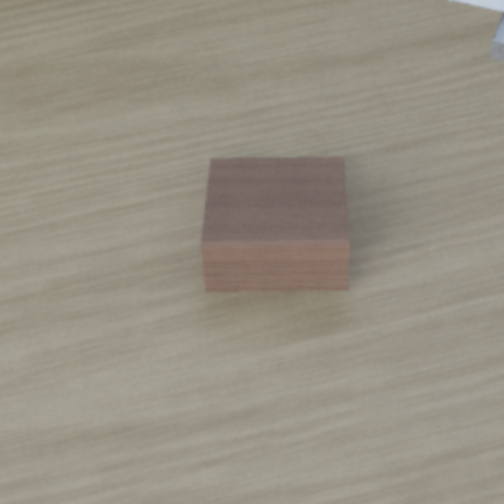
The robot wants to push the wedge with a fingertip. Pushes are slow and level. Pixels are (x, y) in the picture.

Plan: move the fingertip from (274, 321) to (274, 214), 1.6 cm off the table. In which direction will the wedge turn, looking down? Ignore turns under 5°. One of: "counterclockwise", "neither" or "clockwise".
neither
